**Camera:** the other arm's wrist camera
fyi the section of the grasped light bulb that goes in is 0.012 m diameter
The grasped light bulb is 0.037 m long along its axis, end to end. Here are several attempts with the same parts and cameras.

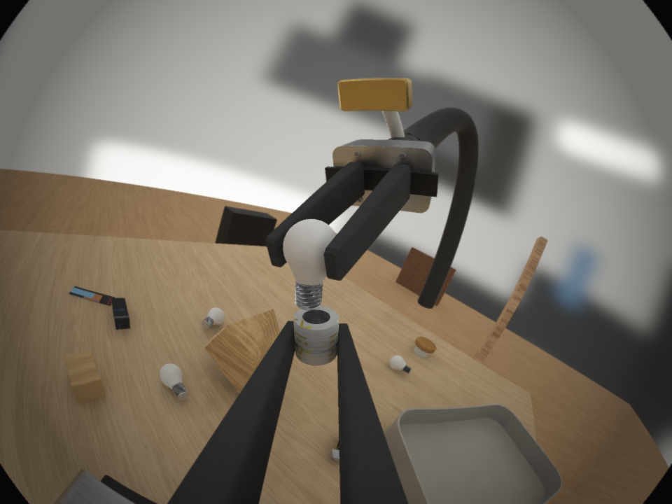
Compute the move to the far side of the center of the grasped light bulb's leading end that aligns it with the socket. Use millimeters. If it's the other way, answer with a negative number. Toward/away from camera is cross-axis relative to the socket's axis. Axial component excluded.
+6.1

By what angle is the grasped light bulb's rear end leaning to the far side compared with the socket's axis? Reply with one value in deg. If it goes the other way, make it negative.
0

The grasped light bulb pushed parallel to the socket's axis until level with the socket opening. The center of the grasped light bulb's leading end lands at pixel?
[308, 323]

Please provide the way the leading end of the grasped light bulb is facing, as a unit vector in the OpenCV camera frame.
[-0.09, 0.96, 0.28]

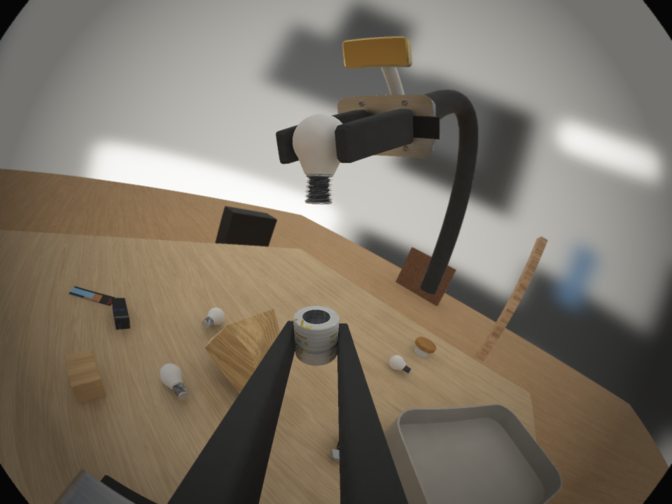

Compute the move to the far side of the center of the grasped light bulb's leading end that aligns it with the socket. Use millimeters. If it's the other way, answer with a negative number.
0.0

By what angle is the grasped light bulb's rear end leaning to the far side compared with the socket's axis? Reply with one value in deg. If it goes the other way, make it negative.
0

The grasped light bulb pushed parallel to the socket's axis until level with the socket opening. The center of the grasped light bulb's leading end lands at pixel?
[316, 316]

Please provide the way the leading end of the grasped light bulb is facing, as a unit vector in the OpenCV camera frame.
[-0.04, 0.96, 0.28]

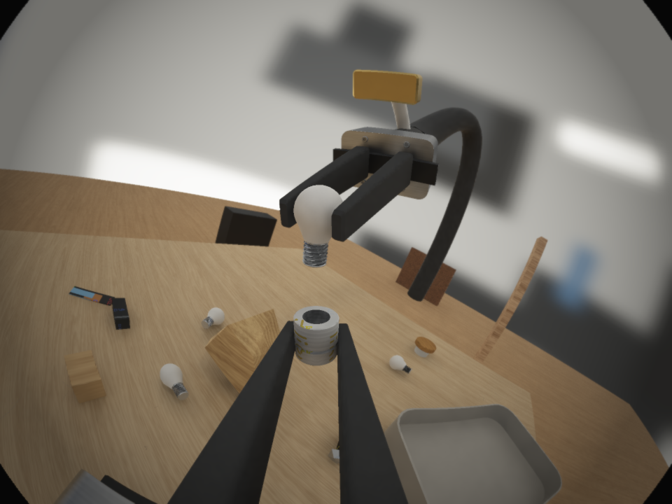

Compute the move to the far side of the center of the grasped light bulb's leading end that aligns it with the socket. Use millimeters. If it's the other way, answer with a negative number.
-10.8

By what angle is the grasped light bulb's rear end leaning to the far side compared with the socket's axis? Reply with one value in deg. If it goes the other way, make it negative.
-5

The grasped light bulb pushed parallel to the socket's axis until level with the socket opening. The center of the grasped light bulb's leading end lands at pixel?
[314, 305]

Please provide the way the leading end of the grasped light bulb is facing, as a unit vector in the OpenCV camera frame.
[-0.11, 0.92, 0.37]
